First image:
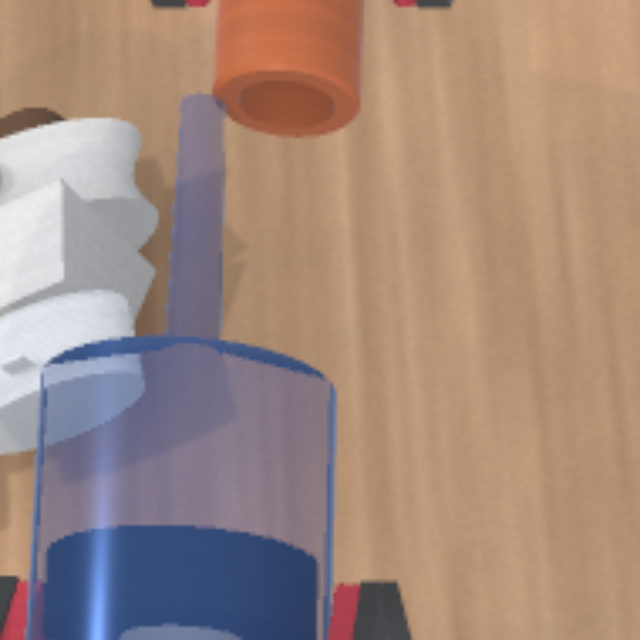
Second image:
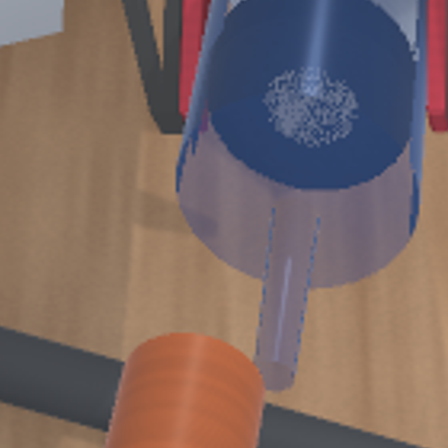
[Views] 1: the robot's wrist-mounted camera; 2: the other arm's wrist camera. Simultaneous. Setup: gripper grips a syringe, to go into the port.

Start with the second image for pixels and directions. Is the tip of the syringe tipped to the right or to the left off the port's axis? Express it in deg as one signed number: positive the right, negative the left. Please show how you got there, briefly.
Tip at (273, 376)
50 mm back along its center line: (320, 35)
If it were straight, that would be at (328, 39)
The difference has a component of 8.2 px to the left
At about 10.02 px/mm, that's 8.2 / 10.02 = 0.8 mm
Its rear end leans asin(0.8 / 50) = 1° that way, so its tip points to the right
=> 1
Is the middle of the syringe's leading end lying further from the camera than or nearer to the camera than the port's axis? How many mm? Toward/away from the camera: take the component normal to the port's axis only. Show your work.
The second image: tip at (273, 376), port at (195, 382)
The first image: tip at (203, 104), port at (286, 104)
Let g be the gap along the axis, d the offset away from the second image's camera, and s the offset to the right in the second image
s ≈ 6.3 mm
In the second image it looks 1.9 mm out along the axis: 0.7 g - 0.71 d + 0.02 s = 1.9
In the first image it looks 0.6 mm out along the axis: 0.89 g + 0.41 d + 0.21 s = 0.6
Solving: g = 0.2 mm, d = -2.3 mm
=> 2.3 mm nearer
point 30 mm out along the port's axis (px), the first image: (270, 464)
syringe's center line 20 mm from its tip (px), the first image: (193, 340)
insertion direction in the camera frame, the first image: [0.01, -0.98, 0.19]
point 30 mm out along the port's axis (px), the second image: (239, 164)
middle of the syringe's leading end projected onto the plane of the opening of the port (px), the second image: (273, 378)
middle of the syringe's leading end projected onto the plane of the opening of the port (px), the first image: (203, 102)
